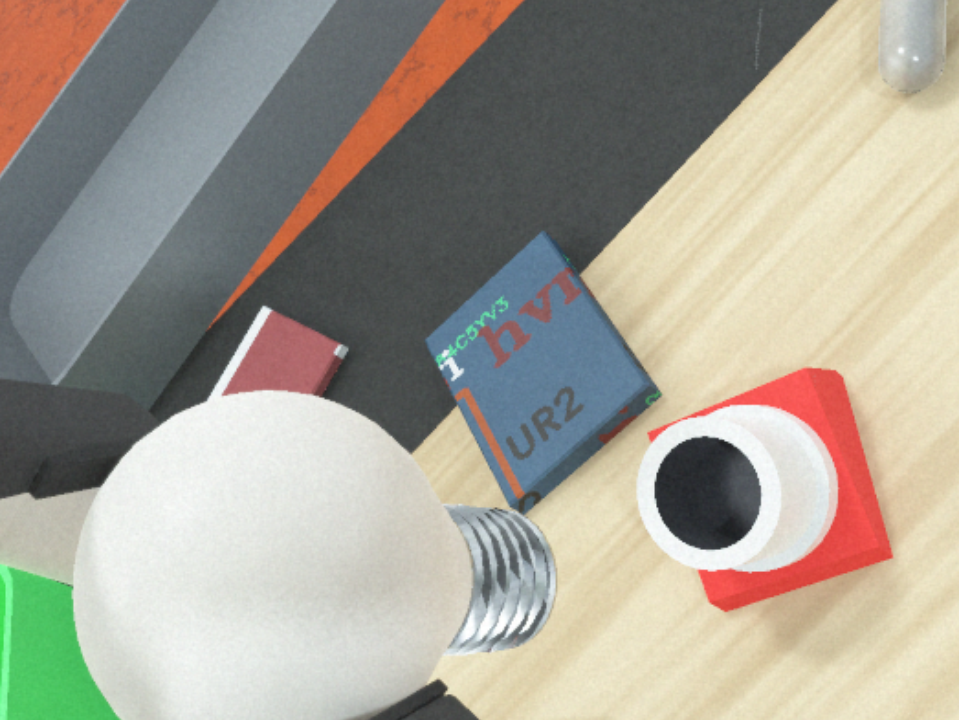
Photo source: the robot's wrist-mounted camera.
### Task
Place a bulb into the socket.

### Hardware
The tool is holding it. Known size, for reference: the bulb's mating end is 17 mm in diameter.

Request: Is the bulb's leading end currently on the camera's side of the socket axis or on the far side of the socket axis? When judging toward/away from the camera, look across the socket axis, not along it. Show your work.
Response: Leading end at (503, 578), socket at (706, 493)
Gap along the axis ≈ 62.0 mm
Pushed straight in, it lands at (701, 538)
Its miss has a component of 14.4 px away from the camera
Scale that way ≈ 5.9 px/mm
Offset = 14.4 / 5.9 = 2.4 mm
=> far side

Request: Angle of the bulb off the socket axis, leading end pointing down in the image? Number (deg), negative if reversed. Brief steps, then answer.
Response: Leading end at (503, 578)
50 mm back along its center line: (175, 579)
If it were straight, that would be at (214, 637)
The difference has a component of 63.5 px up in the image
At about 11.45 px/mm, that's 63.5 / 11.45 = 5.5 mm
Its back end leans asin(5.5 / 50) = 6° that way, so its leading end points down in the image
=> 6

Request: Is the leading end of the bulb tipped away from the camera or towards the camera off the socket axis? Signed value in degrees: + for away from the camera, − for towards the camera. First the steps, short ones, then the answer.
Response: Leading end at (503, 578)
50 mm back along its center line: (175, 579)
If it were straight, that would be at (214, 637)
The difference has a component of 36.4 px away from the camera
At about 8.21 px/mm, that's 36.4 / 8.21 = 4.4 mm
Its back end leans asin(4.4 / 50) = 5° that way, so its leading end points towards the camera
=> -5

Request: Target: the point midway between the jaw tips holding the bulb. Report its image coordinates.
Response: (296, 569)

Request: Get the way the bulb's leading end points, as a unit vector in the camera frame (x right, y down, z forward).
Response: [0.63, 0.17, 0.75]

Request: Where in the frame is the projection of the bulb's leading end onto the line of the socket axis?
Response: (510, 518)
